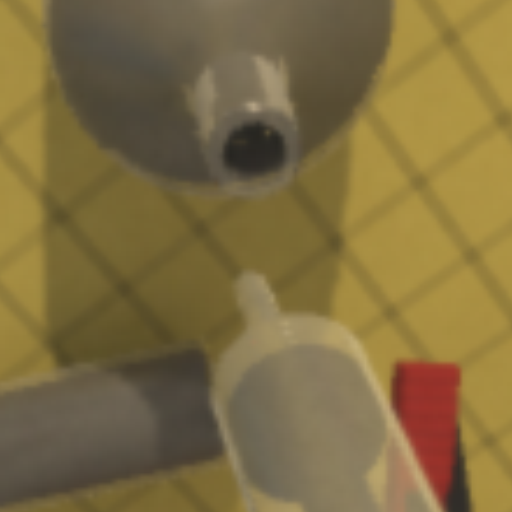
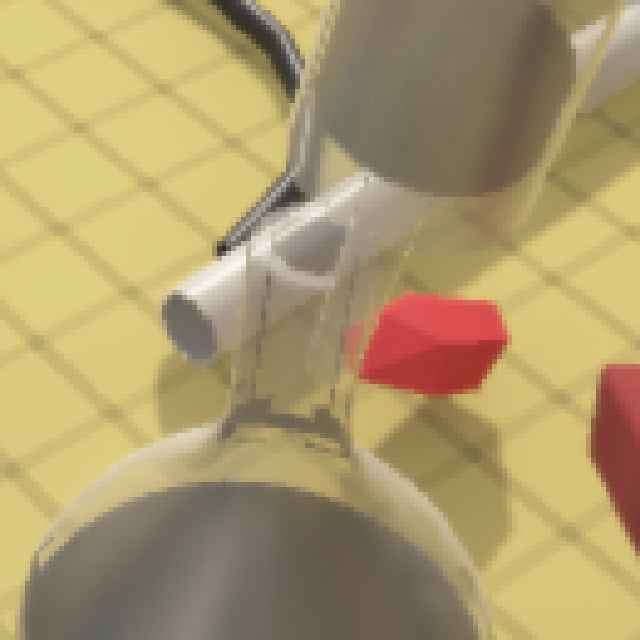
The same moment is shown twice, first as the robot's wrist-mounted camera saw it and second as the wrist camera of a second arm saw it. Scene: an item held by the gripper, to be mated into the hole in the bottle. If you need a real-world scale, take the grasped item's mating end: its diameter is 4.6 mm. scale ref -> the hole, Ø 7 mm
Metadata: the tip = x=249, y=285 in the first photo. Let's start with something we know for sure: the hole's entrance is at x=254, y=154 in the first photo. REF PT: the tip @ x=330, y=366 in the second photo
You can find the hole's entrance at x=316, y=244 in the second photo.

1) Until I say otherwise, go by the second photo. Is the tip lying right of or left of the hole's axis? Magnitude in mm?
right, 2.6 mm
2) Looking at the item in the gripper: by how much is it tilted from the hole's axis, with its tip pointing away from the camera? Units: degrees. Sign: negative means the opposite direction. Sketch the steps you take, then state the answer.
Tip at x=330, y=366
30 mm back along its center line: x=448, y=61
If it were straight, that would be at x=389, y=31
The difference has a component of 17.9 px toward the camera
At about 9.51 px/mm, that's 17.9 / 9.51 = 1.9 mm
Its rear end leans asin(1.9 / 30) = 4° that way, so its tip points away from the camera
Final answer: 4
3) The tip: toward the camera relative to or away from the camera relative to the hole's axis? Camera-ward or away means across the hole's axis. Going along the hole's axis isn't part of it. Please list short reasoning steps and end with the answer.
The second photo: tip at x=330, y=366, hole at x=316, y=244
The first photo: tip at x=249, y=285, hole at x=254, y=154
Let g be the gap along the axis, d the offset away from the second photo's camera, and s the offset to the right in the second photo
s ≈ 2.6 mm
In the second photo it looks -8.8 mm out along the axis: 0.75 g + 0.66 d - 0.01 s = -8.8
In the first photo it looks 13.6 mm out along the axis: 0.34 g - 0.84 d + 0.43 s = 13.6
Solving: g = 1.0 mm, d = -14.4 mm
Final answer: toward
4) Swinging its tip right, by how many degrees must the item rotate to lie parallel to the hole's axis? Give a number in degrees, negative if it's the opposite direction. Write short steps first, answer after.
Tip at x=330, y=366
30 mm back along its center line: x=448, y=61
If it were straight, that would be at x=389, y=31
The difference has a component of 63.2 px right
At about 16.28 px/mm, that's 63.2 / 16.28 = 3.9 mm
Its rear end leans asin(3.9 / 30) = 7° that way, so its tip points left
Final answer: 7
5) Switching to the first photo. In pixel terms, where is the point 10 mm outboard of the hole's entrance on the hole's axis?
x=262, y=187
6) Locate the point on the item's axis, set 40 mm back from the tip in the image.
x=332, y=490
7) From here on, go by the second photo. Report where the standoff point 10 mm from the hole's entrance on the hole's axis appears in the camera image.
x=331, y=146
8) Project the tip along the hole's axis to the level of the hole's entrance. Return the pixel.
x=328, y=377
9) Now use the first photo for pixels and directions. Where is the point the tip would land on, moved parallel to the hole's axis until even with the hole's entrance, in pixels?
x=248, y=281
